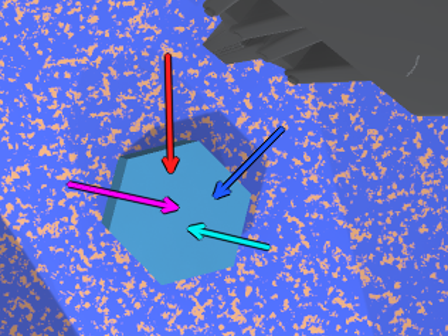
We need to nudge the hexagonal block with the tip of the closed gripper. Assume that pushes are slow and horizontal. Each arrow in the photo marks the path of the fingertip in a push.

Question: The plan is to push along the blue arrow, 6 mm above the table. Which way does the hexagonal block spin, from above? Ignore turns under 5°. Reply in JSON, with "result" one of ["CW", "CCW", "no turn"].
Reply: {"result": "CW"}
